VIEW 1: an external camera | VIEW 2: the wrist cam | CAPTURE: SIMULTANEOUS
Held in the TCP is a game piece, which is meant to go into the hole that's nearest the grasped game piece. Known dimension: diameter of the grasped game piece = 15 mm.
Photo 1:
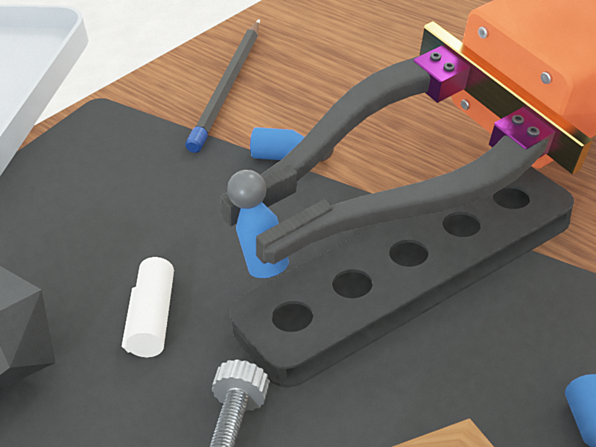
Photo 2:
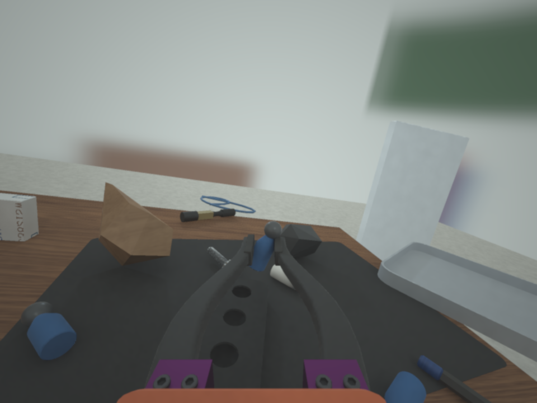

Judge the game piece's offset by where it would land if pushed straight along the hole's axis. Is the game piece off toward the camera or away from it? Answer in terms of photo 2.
away
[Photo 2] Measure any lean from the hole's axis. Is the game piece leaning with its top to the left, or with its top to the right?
Top to the right
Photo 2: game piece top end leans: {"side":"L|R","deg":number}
{"side":"R","deg":14}
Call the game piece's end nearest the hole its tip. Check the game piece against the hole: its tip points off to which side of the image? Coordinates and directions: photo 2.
Left
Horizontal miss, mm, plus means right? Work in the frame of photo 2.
7.3 mm
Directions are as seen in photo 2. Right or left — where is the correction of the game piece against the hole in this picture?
Left
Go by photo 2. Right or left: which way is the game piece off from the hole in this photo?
It's off to the right.
